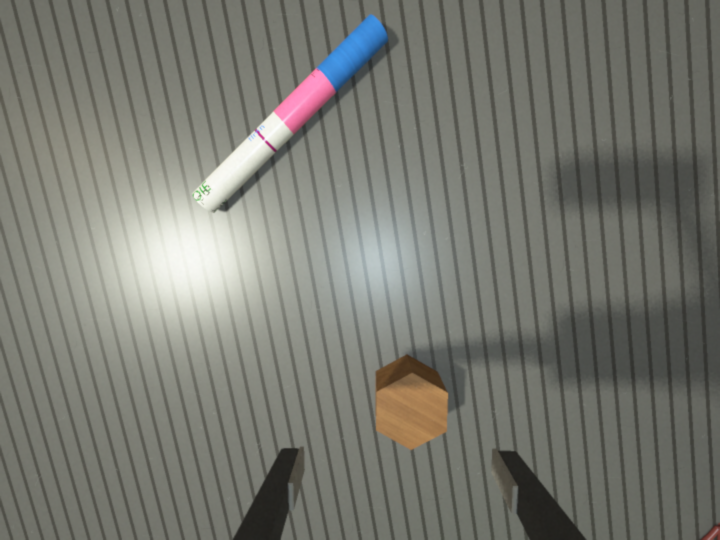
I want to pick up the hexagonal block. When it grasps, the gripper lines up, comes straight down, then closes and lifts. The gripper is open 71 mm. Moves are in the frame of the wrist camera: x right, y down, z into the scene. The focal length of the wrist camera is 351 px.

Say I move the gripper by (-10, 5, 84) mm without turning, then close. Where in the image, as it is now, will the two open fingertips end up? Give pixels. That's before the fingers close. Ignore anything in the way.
(310, 393) and (424, 394)

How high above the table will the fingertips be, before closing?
11 mm

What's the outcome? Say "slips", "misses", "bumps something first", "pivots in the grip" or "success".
bumps something first

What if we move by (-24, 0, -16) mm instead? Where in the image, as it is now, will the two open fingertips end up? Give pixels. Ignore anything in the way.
(227, 482) and (437, 485)

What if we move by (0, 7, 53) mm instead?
(320, 418) and (454, 419)

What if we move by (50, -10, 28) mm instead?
(421, 402) and (576, 404)

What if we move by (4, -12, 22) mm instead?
(320, 403) and (480, 404)

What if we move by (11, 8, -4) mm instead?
(331, 483) and (524, 486)
